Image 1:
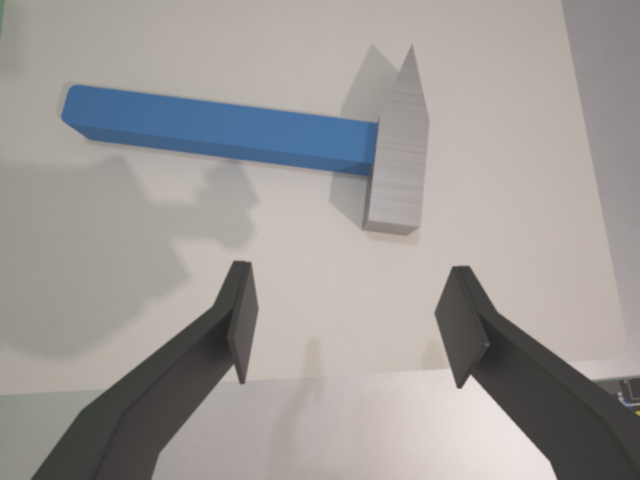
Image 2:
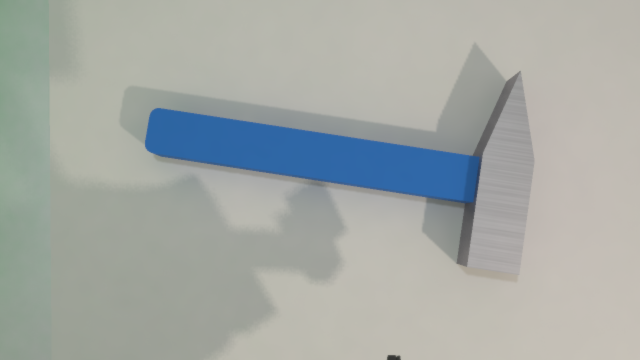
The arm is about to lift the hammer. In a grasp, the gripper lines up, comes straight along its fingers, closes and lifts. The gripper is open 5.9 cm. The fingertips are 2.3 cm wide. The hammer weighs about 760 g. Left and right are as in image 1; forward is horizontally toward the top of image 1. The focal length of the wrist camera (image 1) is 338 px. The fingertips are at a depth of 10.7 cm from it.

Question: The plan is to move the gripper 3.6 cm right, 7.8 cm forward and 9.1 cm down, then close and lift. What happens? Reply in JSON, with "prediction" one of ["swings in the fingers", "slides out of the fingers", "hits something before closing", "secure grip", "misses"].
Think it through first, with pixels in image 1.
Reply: Open fingertips: (343, 163) and (438, 165)
Their height above the table: 2.4 cm
Way in: clear.
The fingers overlap it by 2.4 cm from their tips.
Width at the pads: 3.3 cm
Once gripped, the pads press on it head-on.
Weight: about 760 g
Center of mass: (378, 154)
The pads can hold that.
Answer: {"prediction": "secure grip"}
